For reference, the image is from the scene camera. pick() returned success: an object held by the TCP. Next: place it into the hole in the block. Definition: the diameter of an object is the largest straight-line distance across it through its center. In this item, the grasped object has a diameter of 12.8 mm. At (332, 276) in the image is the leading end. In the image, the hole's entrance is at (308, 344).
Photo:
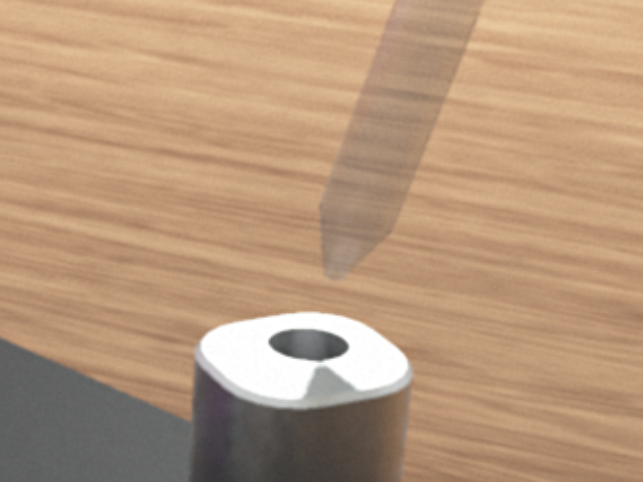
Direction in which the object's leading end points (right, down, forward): [-0.28, 0.83, 0.49]
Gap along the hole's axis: 10.8 mm
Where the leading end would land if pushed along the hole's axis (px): (327, 335)
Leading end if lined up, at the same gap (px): (313, 284)
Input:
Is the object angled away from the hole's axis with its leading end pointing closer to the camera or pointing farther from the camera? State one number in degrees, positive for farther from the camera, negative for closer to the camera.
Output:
1
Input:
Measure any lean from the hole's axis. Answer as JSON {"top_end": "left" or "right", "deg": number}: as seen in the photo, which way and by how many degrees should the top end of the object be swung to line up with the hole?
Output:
{"top_end": "left", "deg": 15}
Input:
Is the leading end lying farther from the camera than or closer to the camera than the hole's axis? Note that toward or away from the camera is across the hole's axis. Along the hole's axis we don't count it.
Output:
Farther
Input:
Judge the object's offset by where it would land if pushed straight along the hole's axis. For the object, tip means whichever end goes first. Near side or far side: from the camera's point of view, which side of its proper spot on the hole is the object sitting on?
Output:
Far side
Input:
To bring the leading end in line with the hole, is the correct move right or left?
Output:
Left
